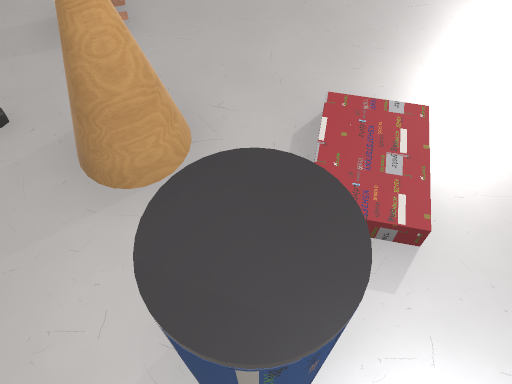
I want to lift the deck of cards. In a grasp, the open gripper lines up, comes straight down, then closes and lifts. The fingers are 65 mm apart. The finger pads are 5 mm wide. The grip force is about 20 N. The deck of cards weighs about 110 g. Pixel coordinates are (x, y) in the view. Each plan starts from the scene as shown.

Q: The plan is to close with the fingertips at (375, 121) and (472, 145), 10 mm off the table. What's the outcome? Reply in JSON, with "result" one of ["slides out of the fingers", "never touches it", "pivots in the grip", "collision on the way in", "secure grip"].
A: {"result": "collision on the way in"}

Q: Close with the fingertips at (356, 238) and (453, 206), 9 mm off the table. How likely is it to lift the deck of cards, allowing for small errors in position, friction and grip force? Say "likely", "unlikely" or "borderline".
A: unlikely
